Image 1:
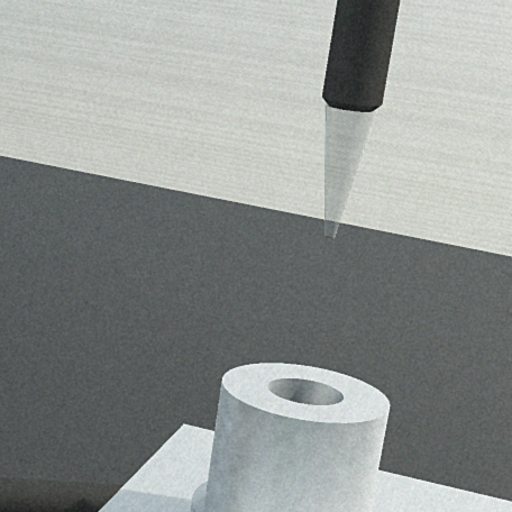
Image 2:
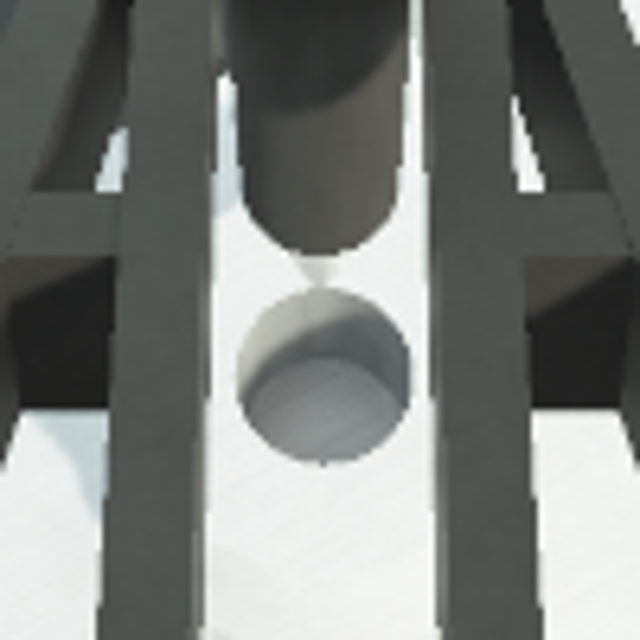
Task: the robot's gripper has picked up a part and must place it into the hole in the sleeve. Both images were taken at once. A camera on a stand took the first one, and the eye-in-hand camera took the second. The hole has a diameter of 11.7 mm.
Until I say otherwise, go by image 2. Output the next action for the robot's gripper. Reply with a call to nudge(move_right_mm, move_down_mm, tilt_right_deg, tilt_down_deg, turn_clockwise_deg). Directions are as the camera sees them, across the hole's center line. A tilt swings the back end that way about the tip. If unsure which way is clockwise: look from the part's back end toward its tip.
nudge(0.3, 0.0, 0, 0, 0)
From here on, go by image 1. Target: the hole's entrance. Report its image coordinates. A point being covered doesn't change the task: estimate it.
x=305, y=391
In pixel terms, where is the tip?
x=329, y=237
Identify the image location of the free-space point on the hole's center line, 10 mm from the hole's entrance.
x=315, y=329
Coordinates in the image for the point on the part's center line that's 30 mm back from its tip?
x=363, y=31
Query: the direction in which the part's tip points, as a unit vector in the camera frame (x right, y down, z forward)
[-0.10, 0.95, 0.31]
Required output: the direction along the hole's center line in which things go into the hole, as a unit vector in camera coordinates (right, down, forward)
[-0.10, 0.95, 0.31]
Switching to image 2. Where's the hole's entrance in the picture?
x=324, y=375
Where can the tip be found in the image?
x=319, y=277
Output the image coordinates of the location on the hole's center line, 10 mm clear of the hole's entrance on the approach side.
x=324, y=338
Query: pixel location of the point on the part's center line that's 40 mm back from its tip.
x=319, y=59
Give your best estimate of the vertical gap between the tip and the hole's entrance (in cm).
2.44 cm
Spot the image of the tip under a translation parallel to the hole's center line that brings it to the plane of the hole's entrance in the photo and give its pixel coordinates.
x=319, y=375
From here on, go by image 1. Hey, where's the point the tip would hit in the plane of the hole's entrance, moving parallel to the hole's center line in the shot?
x=304, y=391
